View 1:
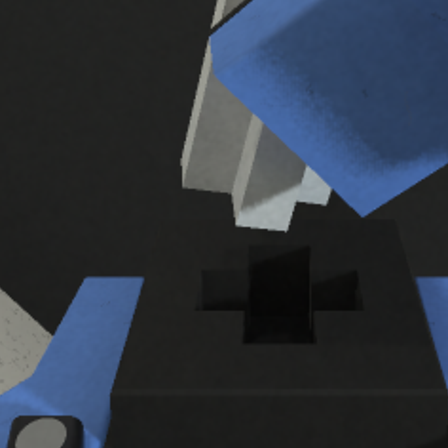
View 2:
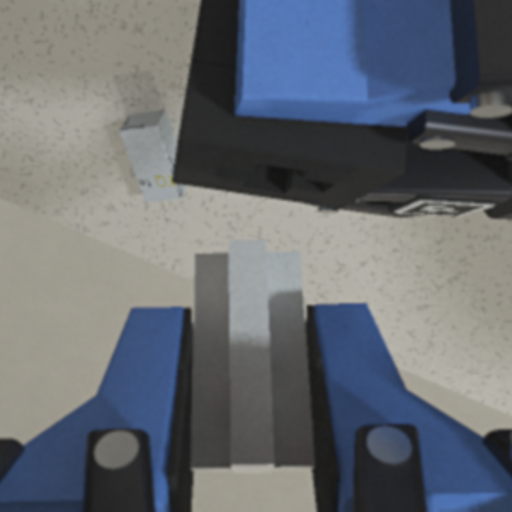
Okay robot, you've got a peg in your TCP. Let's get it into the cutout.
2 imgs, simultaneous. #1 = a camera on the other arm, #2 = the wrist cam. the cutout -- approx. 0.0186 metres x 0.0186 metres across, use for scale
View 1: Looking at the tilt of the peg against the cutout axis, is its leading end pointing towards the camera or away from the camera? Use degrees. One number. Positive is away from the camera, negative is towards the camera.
7
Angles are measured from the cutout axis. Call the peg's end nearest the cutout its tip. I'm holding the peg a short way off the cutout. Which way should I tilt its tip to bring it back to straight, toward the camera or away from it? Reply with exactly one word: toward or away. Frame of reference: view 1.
toward
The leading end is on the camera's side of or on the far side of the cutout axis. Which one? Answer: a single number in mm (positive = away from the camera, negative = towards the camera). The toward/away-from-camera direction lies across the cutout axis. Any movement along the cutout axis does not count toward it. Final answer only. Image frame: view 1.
2.2
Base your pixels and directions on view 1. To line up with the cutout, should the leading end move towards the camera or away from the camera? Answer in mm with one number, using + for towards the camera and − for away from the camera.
2.2
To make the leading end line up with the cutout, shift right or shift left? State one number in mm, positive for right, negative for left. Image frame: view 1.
2.9
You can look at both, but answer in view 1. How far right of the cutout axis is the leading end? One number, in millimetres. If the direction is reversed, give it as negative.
-2.9
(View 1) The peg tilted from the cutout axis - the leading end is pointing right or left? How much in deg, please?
14° left
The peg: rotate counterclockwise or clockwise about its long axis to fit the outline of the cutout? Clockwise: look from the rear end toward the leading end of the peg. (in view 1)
clockwise
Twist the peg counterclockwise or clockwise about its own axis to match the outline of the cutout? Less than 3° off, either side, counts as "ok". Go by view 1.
clockwise
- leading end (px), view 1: [253, 181]
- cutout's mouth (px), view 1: [279, 289]
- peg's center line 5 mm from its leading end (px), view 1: [263, 144]
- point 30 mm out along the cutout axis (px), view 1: [279, 36]
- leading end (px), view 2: [247, 258]
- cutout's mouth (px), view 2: [272, 179]
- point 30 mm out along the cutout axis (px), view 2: [249, 380]
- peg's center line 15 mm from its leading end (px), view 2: [249, 358]
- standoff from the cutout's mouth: 12.4 mm
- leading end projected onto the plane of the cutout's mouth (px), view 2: [256, 181]
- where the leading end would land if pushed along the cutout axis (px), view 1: [254, 278]
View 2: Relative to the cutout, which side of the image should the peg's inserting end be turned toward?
Right
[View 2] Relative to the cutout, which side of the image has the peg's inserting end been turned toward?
Left
